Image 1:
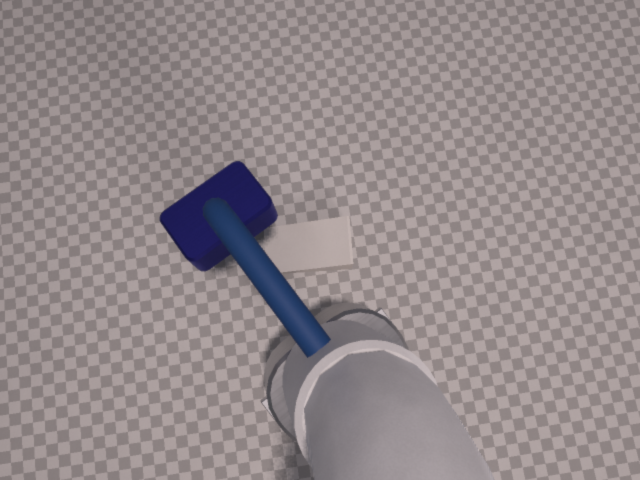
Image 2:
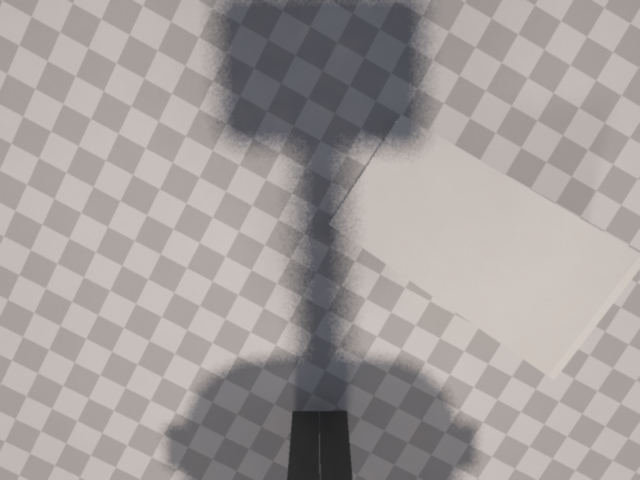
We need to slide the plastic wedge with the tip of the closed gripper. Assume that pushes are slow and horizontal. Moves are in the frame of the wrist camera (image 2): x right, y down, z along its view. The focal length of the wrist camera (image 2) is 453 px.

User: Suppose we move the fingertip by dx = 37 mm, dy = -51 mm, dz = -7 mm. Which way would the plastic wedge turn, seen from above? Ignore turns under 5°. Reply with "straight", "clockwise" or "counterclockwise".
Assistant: clockwise

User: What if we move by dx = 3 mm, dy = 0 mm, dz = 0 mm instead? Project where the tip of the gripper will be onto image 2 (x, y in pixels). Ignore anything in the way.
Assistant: (330, 433)
